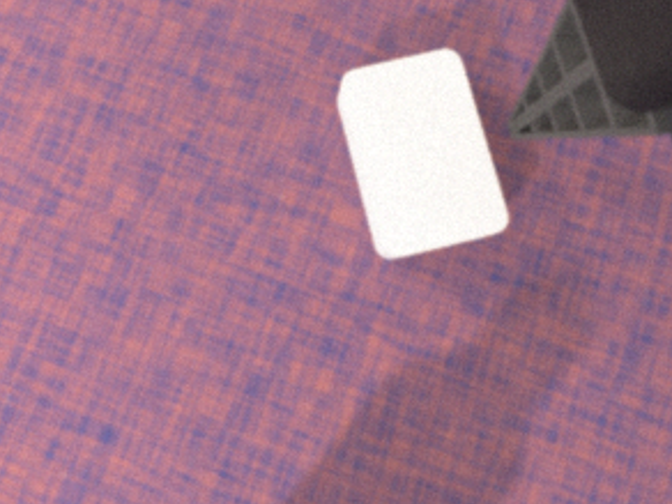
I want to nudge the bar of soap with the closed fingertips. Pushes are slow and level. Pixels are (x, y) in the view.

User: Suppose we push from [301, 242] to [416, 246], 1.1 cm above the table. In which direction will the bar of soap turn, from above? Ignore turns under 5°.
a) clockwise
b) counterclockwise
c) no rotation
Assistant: b

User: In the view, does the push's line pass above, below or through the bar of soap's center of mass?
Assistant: Below it

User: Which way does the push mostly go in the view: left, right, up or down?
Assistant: right
